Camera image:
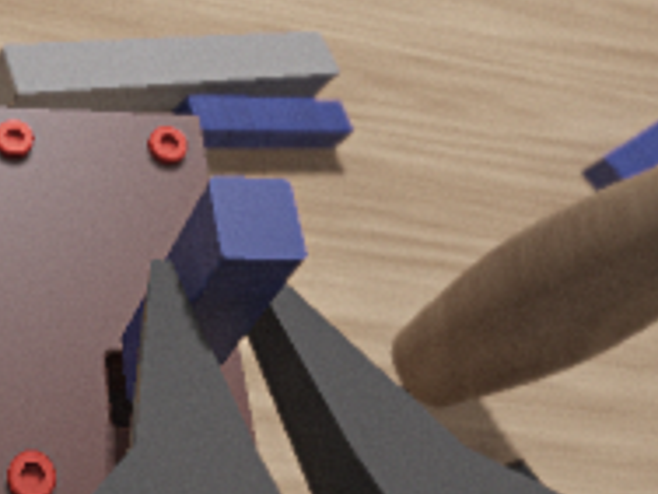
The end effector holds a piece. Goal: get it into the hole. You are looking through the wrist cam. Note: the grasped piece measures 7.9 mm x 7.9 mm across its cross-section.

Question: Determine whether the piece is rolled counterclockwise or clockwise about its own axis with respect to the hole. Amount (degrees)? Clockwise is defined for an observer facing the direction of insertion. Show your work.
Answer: Across its tip, its midline runs from [124, 367] to [190, 368]
Matched to the hole, that would run from [124, 367] to [190, 368]
So it's rolled about 0°
=> 0°
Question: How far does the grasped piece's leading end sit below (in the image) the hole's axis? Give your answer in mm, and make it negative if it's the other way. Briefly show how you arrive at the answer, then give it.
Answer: Tip at [157, 367], hole at [144, 388]
Gap along the axis ≈ 6.3 mm
Pushed straight in, it lands at [145, 386]
Its miss has a component of 1.8 px toward the top of the picture
Scale that way ≈ 8.57 px/mm
Offset = 1.8 / 8.57 = 0.2 mm
=> -0.2
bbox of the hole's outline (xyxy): [104, 351, 185, 427]
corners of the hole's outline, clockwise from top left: [104, 351], [174, 352], [185, 427], [112, 426]
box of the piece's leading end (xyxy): [120, 332, 196, 403]
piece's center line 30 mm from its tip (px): [232, 254]
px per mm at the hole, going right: 8.2
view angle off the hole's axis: 24°
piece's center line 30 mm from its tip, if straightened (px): [232, 254]
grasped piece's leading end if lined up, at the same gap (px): [157, 369]
